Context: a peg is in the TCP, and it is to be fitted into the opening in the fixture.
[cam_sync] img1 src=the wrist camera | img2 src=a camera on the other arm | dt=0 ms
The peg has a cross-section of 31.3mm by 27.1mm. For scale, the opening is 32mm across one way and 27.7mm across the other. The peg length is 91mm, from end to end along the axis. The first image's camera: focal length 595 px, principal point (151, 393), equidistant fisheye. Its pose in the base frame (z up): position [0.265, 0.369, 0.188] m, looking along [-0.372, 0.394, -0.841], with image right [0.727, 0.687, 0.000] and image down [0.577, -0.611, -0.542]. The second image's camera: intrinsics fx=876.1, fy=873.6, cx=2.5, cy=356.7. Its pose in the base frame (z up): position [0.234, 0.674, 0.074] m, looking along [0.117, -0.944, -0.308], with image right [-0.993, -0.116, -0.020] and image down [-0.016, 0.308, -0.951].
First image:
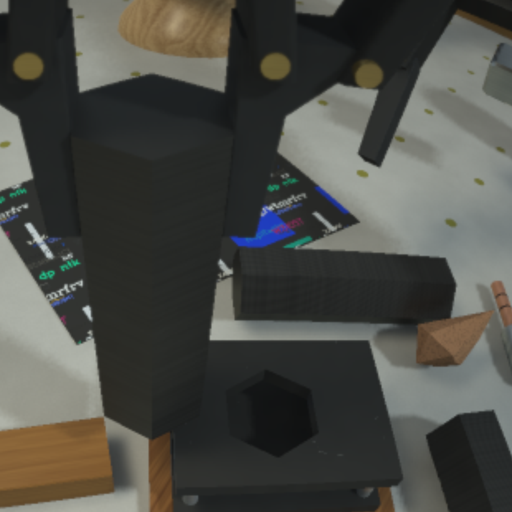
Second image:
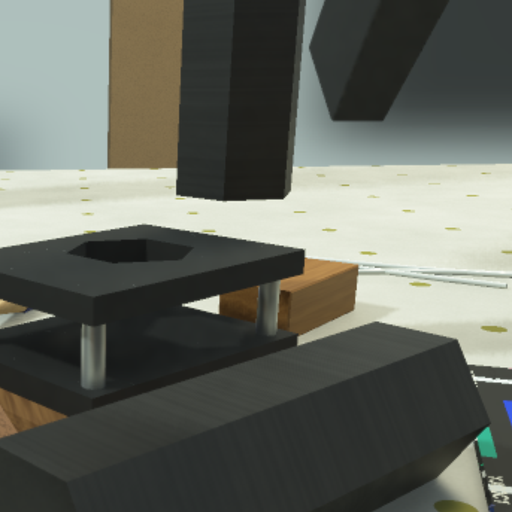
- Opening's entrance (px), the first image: (271, 411)
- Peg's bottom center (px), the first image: (151, 393)
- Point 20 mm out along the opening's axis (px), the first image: (283, 374)
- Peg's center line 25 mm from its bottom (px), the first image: (151, 340)
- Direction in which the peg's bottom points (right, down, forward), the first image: [0.00, 0.54, 0.84]
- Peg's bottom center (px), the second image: (233, 193)
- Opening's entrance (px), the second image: (130, 250)
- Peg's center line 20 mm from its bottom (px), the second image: (238, 114)
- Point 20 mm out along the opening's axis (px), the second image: (132, 166)
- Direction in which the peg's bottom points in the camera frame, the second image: [0.02, 0.95, 0.31]
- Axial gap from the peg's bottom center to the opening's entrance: 10.3 mm
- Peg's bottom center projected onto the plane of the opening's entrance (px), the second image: (231, 232)
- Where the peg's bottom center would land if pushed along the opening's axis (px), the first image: (151, 411)

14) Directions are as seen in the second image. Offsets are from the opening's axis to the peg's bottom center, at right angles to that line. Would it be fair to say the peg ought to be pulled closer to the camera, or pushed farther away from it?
pulled

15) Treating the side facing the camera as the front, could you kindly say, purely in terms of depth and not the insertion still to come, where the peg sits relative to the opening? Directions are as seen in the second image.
Behind it

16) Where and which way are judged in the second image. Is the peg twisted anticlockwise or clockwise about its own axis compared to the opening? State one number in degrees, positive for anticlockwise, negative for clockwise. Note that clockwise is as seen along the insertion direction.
-1

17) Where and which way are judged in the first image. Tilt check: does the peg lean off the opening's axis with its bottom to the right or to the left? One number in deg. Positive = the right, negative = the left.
0
